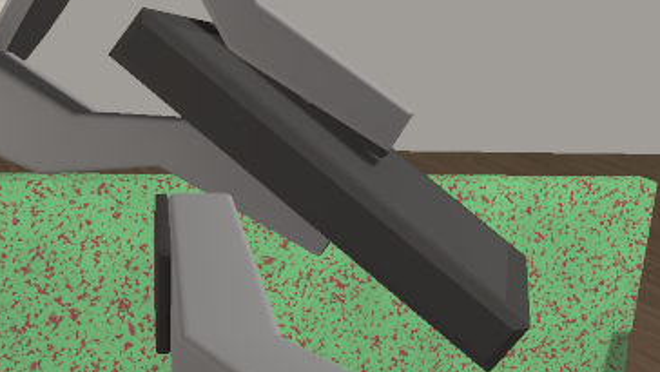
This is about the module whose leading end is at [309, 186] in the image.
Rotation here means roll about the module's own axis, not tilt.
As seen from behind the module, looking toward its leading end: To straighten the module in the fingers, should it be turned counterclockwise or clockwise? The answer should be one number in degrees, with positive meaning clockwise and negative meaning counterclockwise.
6.7
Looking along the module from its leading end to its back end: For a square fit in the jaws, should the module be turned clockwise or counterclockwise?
Counterclockwise
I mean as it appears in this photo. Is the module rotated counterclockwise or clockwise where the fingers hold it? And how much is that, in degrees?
6.7° clockwise
